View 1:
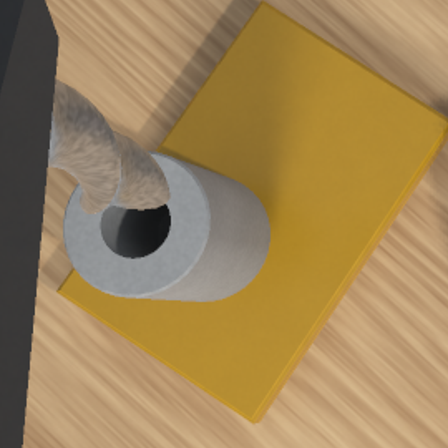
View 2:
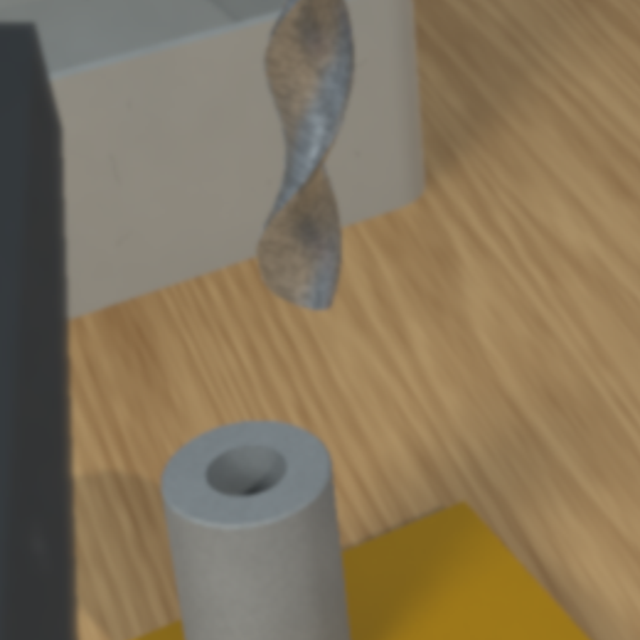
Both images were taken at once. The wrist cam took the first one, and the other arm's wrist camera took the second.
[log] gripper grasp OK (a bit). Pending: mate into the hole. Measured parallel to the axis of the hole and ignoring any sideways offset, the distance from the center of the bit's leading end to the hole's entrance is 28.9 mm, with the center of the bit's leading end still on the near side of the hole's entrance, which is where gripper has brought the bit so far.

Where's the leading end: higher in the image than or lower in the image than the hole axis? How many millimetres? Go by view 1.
4.0 mm higher

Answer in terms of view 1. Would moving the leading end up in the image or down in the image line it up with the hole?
Down

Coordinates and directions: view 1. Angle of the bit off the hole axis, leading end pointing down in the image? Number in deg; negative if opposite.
+6

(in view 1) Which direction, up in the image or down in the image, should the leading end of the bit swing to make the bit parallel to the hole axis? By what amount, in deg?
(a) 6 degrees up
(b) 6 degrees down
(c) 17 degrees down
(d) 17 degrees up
a

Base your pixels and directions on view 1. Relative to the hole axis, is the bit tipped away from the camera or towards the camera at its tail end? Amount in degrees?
5 degrees towards

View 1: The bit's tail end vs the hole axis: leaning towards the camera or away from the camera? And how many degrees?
5 degrees towards

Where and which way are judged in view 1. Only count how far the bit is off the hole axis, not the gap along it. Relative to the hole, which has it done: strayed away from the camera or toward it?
toward

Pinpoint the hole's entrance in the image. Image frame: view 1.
(135, 223)

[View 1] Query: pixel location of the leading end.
(130, 191)

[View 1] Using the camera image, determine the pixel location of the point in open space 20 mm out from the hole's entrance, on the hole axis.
(82, 212)

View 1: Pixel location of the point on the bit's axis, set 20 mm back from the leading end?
(86, 159)

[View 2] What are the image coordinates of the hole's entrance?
(246, 470)

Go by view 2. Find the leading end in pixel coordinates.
(297, 292)

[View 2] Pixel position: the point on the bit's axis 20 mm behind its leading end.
(305, 147)

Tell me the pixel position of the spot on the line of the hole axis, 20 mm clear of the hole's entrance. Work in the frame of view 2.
(229, 343)

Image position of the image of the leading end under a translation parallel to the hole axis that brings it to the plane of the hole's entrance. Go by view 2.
(318, 480)

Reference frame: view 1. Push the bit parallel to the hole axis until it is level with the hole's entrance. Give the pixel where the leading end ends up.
(201, 210)

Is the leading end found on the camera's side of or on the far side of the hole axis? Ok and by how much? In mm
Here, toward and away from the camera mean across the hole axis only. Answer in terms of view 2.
4.1 mm to the camera's side

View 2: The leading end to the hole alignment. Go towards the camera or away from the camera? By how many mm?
4.1 mm away
